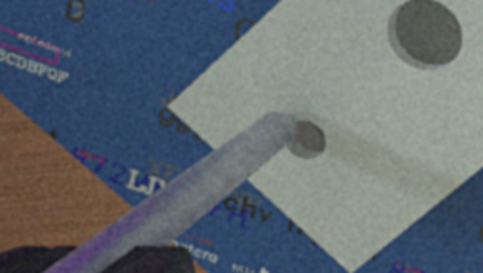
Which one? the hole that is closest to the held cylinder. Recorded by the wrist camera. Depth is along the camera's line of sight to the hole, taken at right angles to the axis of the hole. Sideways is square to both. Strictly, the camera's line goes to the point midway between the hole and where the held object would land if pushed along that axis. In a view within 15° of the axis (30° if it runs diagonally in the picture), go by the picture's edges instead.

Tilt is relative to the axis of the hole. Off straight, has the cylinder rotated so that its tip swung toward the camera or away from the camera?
Away from the camera
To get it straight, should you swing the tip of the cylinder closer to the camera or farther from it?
closer
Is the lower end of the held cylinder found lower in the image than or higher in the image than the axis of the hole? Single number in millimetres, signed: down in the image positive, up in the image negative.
-4
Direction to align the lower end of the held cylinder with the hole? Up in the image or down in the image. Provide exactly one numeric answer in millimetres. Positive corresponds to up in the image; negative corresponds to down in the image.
-4
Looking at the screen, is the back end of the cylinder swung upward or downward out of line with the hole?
downward
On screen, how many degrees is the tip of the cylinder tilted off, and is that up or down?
3°, up
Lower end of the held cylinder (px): [289, 119]
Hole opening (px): [304, 139]
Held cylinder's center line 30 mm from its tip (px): [149, 227]
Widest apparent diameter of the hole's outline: 44 px
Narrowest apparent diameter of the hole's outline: 37 px
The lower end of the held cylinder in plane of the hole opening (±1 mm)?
Yes
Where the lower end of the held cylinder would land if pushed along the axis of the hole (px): [289, 119]
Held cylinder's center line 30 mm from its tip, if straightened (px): [132, 221]
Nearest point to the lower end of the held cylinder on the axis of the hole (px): [304, 140]
